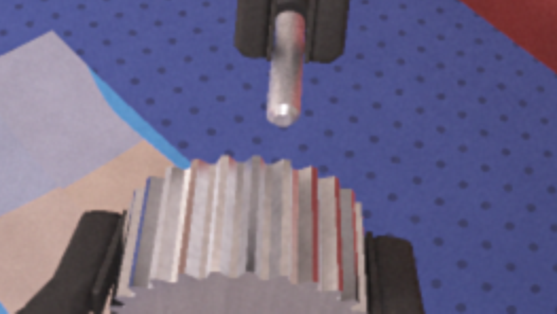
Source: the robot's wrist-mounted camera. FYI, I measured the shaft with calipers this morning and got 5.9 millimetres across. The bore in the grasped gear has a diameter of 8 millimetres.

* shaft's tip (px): (282, 120)
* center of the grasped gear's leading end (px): (245, 221)
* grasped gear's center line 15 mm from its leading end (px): (239, 303)
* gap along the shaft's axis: 22.1 mm
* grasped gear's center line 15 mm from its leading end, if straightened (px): (234, 303)
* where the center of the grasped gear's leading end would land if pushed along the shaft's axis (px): (257, 116)
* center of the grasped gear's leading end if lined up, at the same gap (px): (273, 224)
